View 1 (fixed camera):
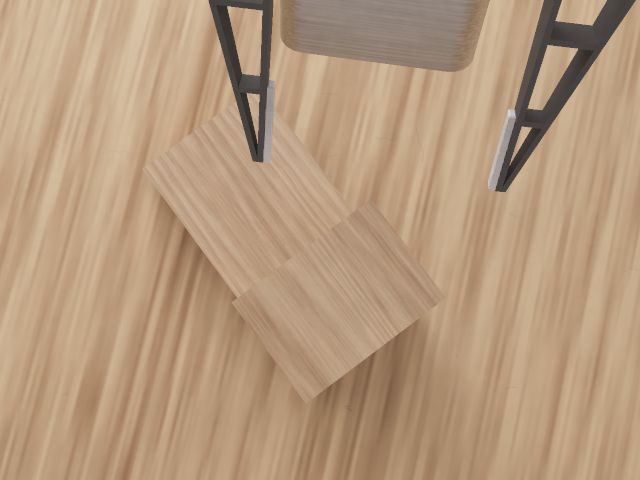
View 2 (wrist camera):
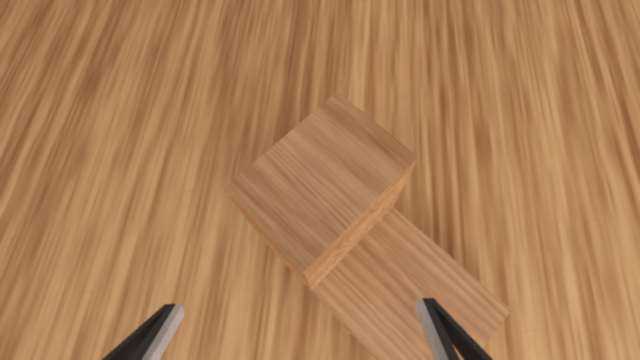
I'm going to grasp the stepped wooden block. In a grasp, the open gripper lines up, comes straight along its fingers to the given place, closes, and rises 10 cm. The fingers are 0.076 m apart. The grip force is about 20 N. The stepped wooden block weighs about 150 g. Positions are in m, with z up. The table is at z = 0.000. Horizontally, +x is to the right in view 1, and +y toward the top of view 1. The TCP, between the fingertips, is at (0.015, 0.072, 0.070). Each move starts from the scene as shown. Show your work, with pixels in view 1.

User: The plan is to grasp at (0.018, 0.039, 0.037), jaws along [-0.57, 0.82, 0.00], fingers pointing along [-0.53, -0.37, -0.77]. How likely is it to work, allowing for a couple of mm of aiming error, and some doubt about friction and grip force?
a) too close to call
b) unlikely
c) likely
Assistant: Open fingertips: (322, 194) and (438, 357)
Their height above the table: 0.037 m
Way in: clear.
The fingers overlap it by 0.018 m from their tips.
Width at the pads: 0.041 m
Once gripped, the pads press on it head-on.
Weight: about 150 g
Center of mass: (310, 272)
The pads can hold that.
Answer: c

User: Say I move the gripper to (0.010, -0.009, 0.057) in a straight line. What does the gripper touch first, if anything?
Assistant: Path of the gripper's tip: (379, 172) to (361, 406)
Height above the table: 0.070 m to 0.057 m
After 0.043 m, a finger hits the stepped wooden block at (260, 285).
Answer: The stepped wooden block

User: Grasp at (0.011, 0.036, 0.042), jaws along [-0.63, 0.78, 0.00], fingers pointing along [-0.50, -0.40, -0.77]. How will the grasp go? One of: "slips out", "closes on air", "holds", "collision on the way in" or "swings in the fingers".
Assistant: Open fingertips: (298, 204) and (426, 362)
Their height above the table: 0.042 m
Way in: clear.
The fingers overlap it by 0.030 m from their tips.
Width at the pads: 0.041 m
Once gripped, the pads press on it head-on.
Weight: about 150 g
Center of mass: (310, 272)
The pads can hold that.
Answer: holds
